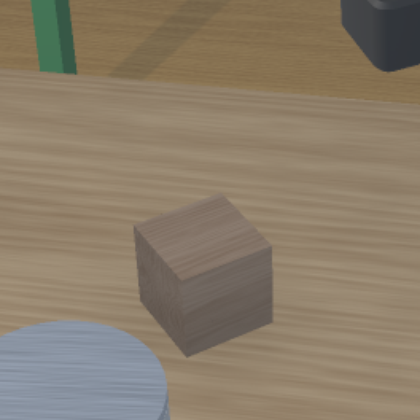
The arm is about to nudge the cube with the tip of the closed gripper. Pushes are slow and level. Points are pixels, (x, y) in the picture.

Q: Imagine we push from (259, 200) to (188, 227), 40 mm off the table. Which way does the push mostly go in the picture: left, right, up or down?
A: left

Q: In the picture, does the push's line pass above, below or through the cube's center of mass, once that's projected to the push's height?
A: Above it

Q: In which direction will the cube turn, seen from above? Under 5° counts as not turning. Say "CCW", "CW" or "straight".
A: CCW
